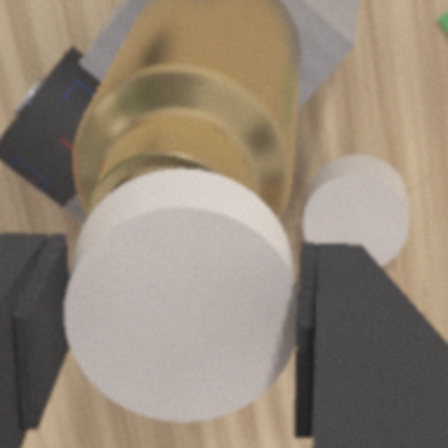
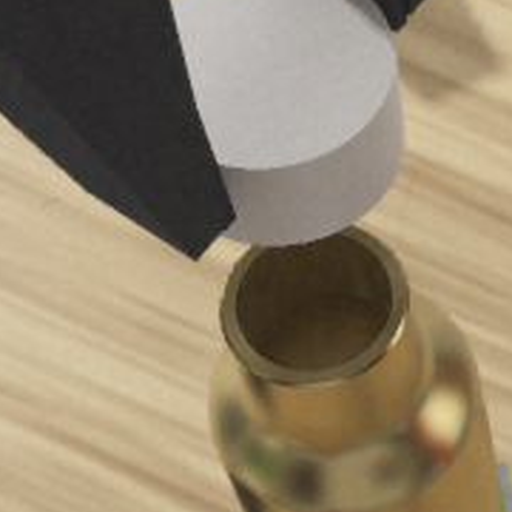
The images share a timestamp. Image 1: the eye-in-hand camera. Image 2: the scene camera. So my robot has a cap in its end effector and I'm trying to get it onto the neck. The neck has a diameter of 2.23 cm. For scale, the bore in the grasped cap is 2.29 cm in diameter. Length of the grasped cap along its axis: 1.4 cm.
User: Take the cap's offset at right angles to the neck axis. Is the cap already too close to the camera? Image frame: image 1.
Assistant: Yes
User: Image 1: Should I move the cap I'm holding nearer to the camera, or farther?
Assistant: I should move it farther.
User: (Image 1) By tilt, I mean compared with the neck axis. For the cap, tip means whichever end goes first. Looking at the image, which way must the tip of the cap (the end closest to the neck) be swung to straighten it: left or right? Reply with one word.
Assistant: right
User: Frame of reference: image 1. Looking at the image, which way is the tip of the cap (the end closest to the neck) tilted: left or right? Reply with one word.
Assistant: left
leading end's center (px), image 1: [183, 272]
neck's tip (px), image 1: [166, 228]
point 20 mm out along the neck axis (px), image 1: [149, 285]
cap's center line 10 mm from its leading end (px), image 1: [183, 305]
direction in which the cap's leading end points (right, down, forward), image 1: [-0.11, -0.44, 0.89]
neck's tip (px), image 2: [313, 300]
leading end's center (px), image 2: [281, 144]
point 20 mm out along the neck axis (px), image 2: [285, 211]
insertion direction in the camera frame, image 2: [0.06, 0.37, 0.93]
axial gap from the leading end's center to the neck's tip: 24 mm
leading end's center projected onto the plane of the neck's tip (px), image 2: [314, 255]
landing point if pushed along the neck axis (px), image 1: [200, 204]
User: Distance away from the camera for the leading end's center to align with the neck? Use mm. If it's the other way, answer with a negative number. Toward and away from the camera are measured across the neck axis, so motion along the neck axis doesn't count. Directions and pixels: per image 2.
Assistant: -6
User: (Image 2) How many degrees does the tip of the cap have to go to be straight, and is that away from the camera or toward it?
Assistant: 4°, away from the camera
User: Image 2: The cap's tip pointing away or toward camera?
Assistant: toward
